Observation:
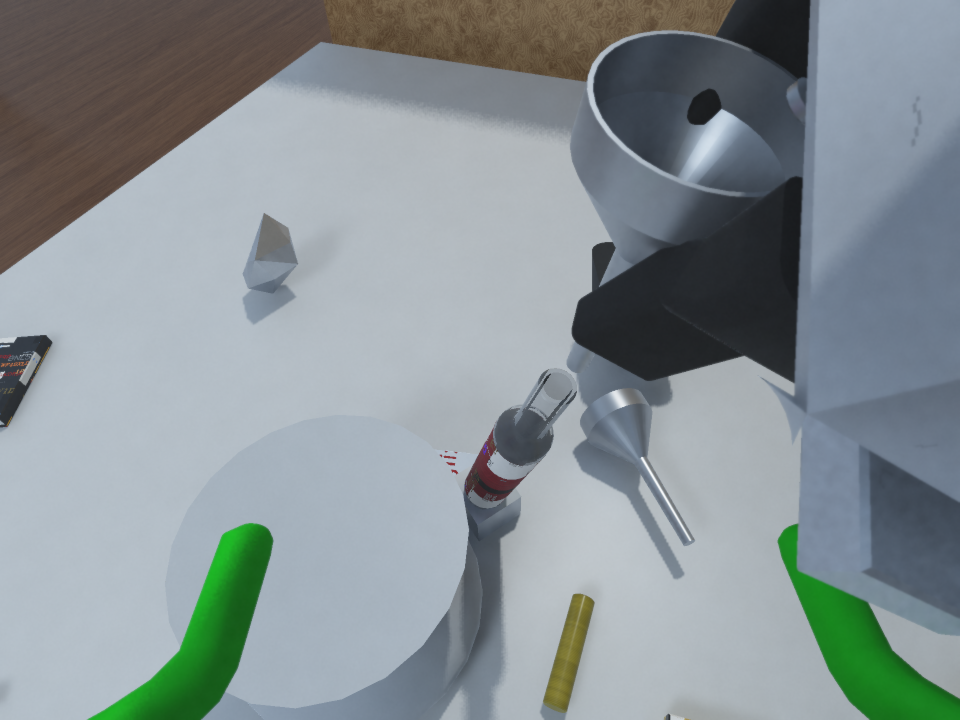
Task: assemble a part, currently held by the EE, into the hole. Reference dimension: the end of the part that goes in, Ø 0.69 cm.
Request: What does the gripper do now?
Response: Swing the part's rear end 2° right and 5° down in the image, pivoting on its tip. Move the part 2.4 mm left and 2.3 mm down in the image. Then slide it straight in.
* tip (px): (576, 363)
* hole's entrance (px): (557, 386)
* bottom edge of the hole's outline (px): (558, 400)
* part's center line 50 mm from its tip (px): (647, 225)
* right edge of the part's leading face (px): (587, 364)
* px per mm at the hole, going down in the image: 3.5
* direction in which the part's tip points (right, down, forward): [-0.11, 0.49, 0.87]
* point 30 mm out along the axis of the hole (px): (594, 335)
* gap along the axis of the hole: 9.9 mm
